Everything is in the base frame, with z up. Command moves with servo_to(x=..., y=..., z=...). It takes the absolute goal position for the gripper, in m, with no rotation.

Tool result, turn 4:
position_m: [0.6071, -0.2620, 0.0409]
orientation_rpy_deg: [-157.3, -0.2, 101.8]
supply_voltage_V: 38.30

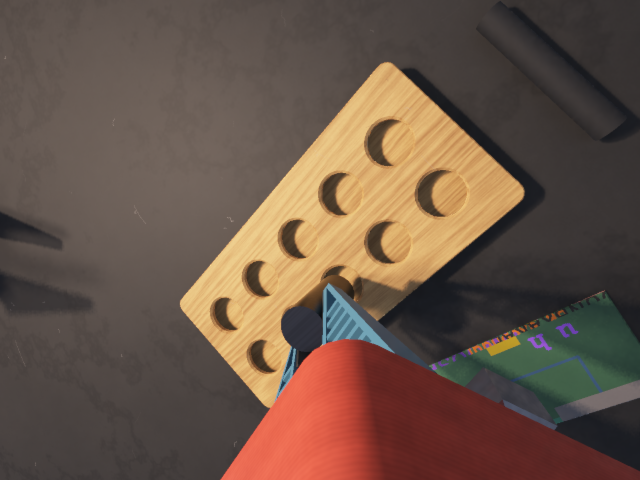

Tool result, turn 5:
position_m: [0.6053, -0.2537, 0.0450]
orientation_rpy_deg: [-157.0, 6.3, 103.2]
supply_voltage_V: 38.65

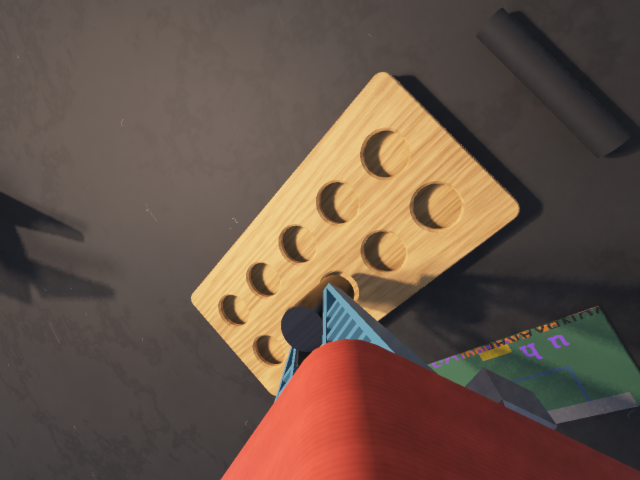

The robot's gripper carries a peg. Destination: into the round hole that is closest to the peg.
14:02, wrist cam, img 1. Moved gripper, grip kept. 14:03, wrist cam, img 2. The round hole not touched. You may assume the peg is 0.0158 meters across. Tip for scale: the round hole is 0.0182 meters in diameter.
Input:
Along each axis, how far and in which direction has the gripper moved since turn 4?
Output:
[-0.0018, 0.0083, 0.0041]
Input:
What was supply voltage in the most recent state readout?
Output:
38.65 V
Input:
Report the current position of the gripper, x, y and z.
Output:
[0.6053, -0.2537, 0.0450]
